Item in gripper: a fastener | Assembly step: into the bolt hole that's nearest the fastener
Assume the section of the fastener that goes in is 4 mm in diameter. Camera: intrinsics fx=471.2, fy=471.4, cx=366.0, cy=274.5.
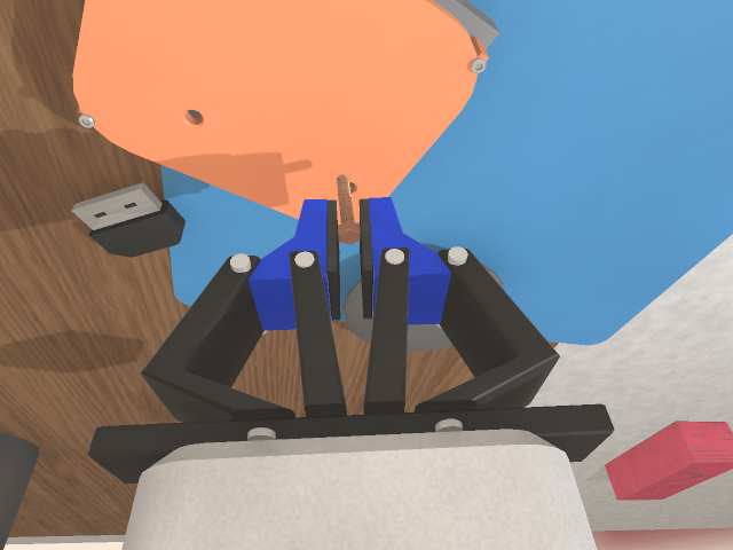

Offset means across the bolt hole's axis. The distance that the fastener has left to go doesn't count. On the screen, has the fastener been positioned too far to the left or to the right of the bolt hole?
It has been positioned too far to the left.

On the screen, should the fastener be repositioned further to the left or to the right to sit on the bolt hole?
It should be repositioned further to the right.

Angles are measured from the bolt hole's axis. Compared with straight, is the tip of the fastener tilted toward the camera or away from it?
The tip is tilted 3° toward the camera.

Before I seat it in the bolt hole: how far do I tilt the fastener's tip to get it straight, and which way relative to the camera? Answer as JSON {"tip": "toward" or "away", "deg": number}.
{"tip": "away", "deg": 3}

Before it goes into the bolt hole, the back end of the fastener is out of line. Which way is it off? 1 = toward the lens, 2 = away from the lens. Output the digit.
2

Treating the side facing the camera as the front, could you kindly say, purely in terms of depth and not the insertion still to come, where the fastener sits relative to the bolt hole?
In front of it

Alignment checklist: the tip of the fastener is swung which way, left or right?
left
